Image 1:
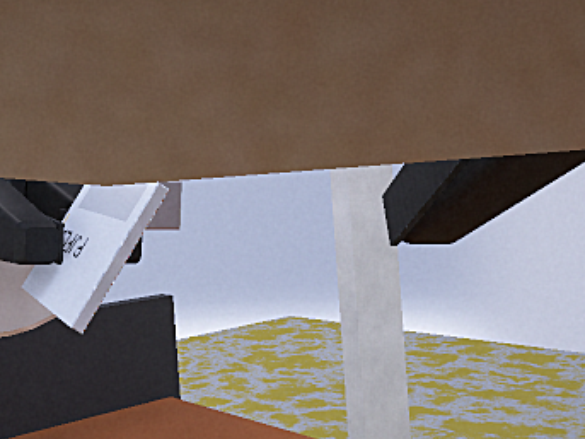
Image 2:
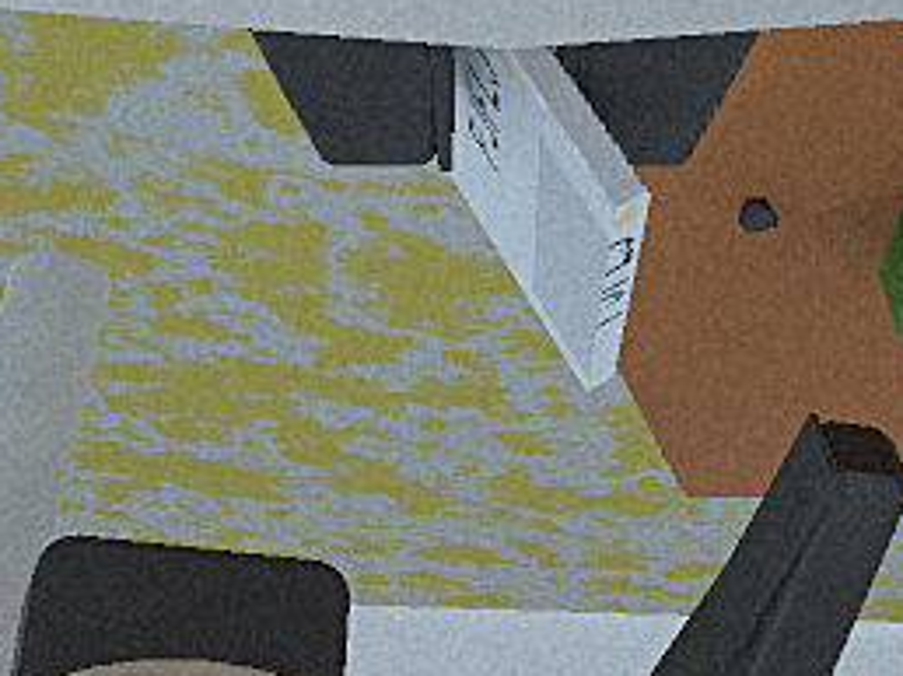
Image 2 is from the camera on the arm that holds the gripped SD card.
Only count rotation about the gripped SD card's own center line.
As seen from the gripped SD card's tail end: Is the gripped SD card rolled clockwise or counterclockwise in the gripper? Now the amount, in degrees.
counterclockwise, 31°
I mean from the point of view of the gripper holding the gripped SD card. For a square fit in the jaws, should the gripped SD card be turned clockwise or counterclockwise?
clockwise
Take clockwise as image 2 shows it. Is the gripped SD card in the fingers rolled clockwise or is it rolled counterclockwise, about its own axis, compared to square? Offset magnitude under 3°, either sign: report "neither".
counterclockwise
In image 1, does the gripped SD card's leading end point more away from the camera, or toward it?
toward
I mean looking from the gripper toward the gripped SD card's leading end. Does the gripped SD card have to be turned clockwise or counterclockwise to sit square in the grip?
clockwise
